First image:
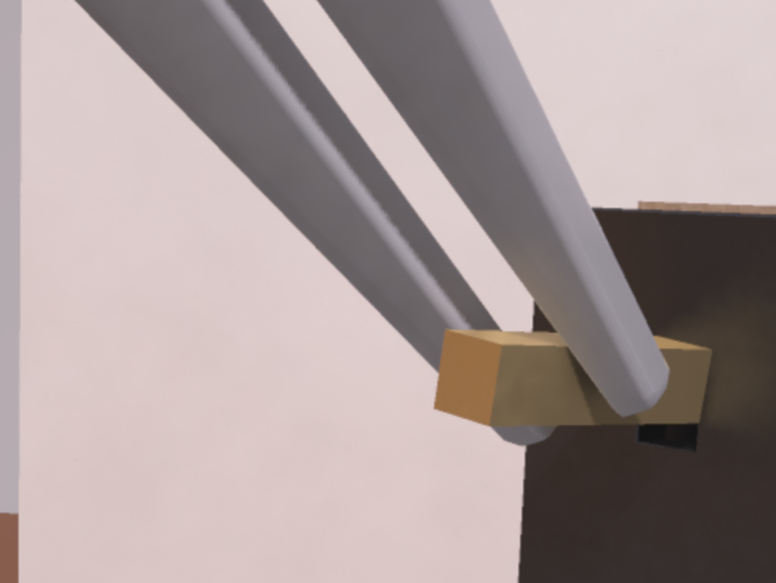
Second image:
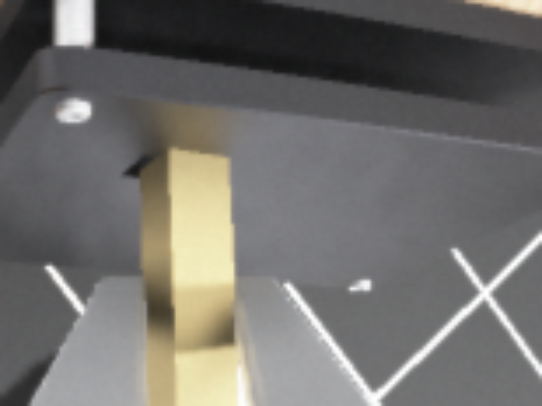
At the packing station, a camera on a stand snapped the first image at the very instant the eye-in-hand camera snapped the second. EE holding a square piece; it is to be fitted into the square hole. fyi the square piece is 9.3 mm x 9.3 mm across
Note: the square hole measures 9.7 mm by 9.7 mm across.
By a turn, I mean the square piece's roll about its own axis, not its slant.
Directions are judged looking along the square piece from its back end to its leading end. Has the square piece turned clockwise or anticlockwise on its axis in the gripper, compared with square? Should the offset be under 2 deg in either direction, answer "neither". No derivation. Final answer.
clockwise
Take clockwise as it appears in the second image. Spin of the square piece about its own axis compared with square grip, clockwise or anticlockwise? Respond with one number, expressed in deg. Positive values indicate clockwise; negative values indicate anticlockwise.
+24.9
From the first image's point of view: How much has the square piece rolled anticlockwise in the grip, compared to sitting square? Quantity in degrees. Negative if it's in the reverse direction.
-24.9
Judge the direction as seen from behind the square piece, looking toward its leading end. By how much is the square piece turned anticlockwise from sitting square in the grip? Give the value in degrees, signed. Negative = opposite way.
-24.9
